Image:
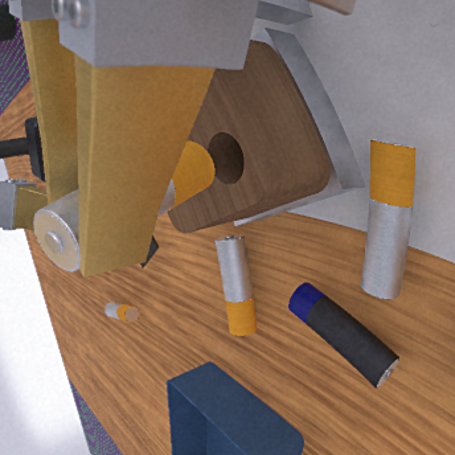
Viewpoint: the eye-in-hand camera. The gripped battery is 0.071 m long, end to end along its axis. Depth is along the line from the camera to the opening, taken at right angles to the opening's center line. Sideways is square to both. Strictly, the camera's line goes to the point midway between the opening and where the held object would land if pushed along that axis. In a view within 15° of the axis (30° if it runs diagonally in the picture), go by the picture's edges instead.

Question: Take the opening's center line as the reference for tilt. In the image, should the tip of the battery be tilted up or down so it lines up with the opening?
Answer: down
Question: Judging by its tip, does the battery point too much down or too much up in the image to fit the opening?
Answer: up
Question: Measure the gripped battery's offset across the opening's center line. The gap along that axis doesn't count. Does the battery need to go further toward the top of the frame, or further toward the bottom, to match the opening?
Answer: Further toward the top
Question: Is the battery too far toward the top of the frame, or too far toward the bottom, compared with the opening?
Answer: Too far toward the bottom
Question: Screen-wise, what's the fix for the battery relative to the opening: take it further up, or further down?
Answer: Take it further up on the screen.
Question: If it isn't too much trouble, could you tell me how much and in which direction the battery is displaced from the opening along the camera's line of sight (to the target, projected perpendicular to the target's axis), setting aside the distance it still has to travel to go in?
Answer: 1.5 mm toward the camera
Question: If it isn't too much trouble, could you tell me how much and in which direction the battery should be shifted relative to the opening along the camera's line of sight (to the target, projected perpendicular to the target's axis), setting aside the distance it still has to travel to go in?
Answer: 1.5 mm away from the camera
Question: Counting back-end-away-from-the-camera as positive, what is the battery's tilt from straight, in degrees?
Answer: -15.8 degrees
